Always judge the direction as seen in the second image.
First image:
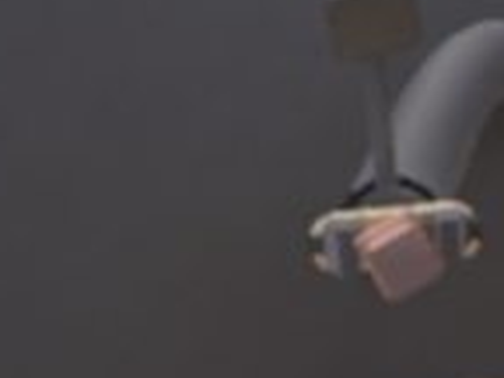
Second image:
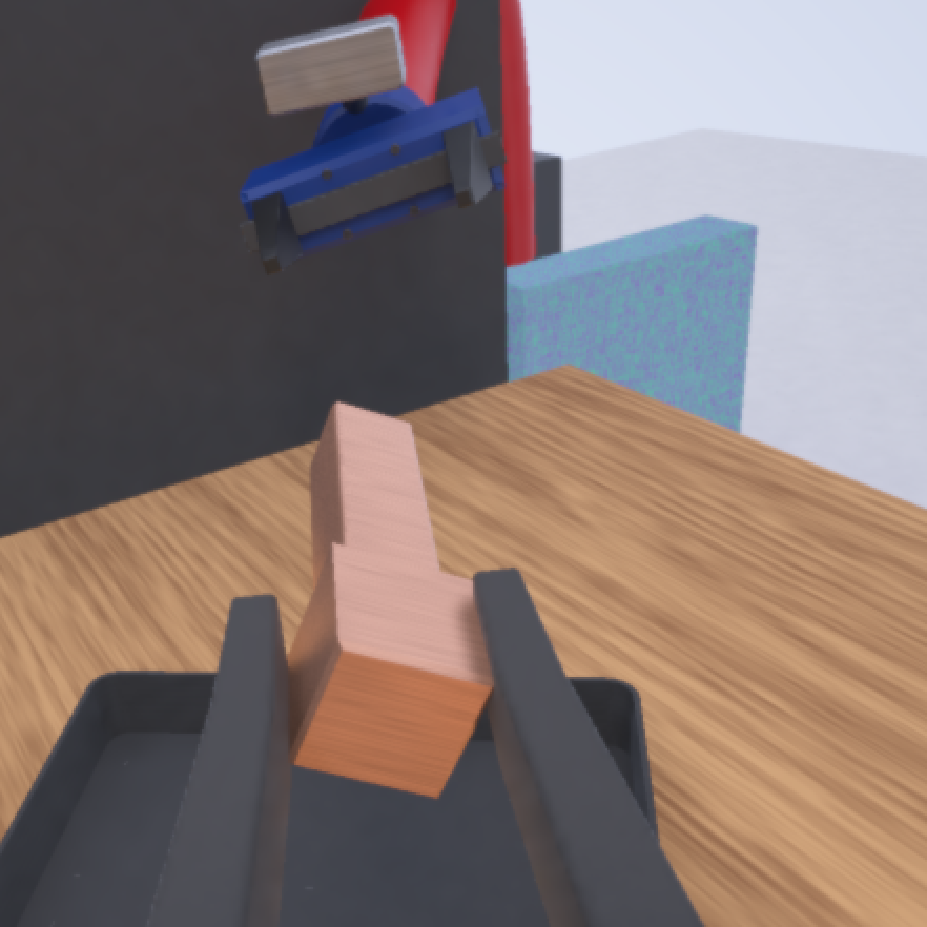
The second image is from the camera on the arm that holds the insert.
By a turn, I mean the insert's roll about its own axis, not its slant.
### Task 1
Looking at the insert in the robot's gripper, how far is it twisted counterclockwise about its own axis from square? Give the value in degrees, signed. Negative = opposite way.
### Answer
-25
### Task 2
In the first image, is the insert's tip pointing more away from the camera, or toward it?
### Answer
Toward
